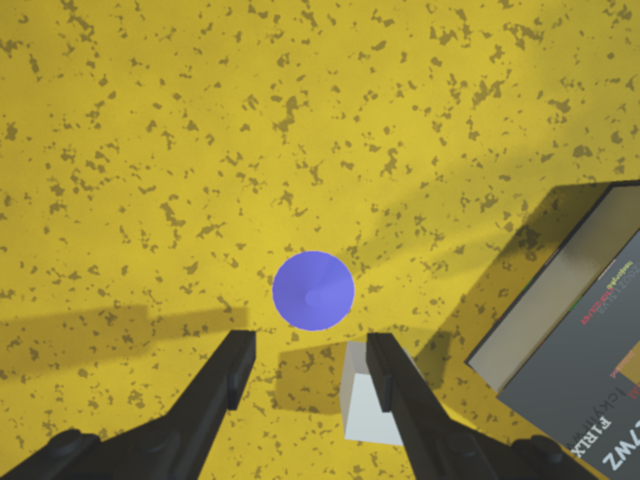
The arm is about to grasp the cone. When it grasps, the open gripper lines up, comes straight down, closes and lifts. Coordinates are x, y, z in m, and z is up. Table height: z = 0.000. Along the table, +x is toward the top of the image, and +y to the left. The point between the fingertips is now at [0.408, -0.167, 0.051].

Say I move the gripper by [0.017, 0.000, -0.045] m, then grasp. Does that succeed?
No.
